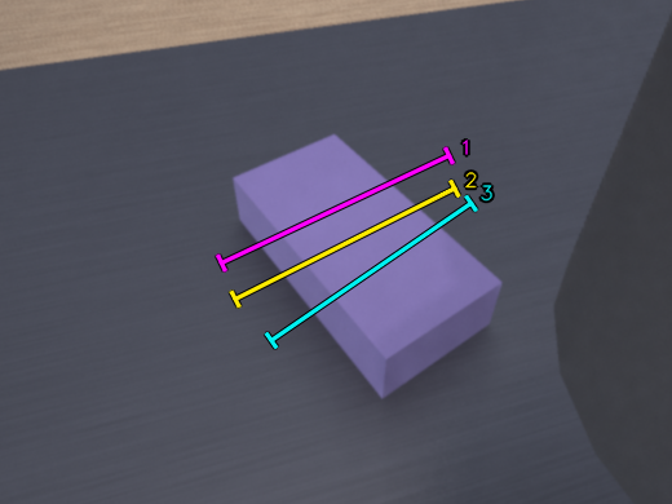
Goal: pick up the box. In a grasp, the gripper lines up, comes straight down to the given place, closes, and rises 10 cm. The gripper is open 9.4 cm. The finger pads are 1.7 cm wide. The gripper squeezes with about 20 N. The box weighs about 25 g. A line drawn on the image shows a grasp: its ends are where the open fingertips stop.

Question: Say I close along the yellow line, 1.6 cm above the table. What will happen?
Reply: It's held firmly, and lifts cleanly.
